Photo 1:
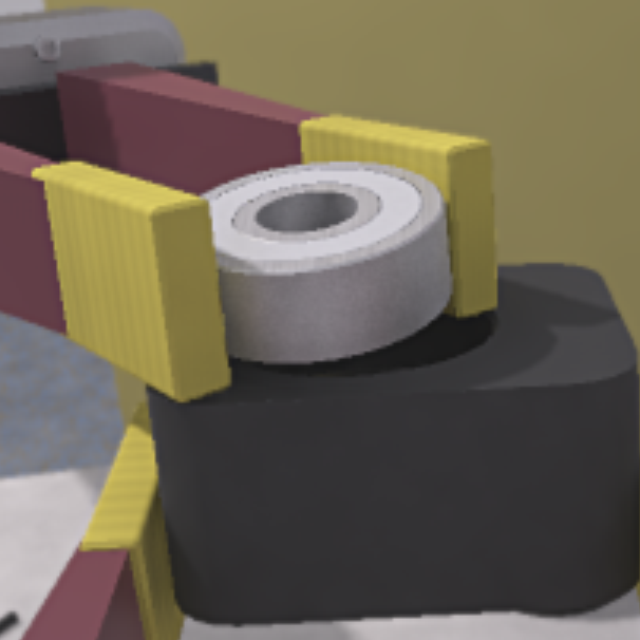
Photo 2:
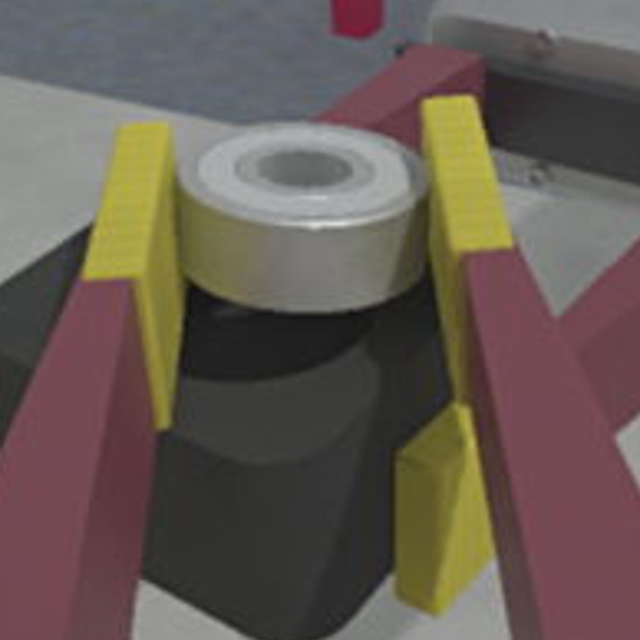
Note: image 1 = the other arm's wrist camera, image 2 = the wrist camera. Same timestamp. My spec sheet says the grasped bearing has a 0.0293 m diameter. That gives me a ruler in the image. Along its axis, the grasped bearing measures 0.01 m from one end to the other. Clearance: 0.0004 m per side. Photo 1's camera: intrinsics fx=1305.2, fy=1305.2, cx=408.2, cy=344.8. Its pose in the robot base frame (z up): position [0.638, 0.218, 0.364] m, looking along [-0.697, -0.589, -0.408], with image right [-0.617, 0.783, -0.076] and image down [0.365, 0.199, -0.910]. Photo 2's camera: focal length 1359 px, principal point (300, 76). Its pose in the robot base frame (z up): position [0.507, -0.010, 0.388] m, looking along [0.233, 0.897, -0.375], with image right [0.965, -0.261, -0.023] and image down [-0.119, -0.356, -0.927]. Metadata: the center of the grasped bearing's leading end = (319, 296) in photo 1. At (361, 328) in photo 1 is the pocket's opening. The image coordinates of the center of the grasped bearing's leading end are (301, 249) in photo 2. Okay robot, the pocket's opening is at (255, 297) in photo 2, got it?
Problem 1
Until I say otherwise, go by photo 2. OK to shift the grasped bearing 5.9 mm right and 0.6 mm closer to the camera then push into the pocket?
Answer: No. That move goes the wrong way. Tilt the grasped bearing's tail end 7° left and 6° closer to the camera, pivoting on its leading end. Shift the grasped bearing 5.9 mm left and 0.6 mm closer to the camera. Then guide it straight in.
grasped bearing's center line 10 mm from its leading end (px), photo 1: (307, 213)
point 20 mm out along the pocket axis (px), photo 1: (347, 155)
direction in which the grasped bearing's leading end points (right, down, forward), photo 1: [0.09, 0.87, 0.48]
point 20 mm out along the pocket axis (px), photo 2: (236, 147)
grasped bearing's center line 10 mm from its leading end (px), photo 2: (304, 170)
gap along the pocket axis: 5.3 mm
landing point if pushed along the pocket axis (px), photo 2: (304, 288)
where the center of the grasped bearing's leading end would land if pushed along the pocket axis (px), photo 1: (323, 342)
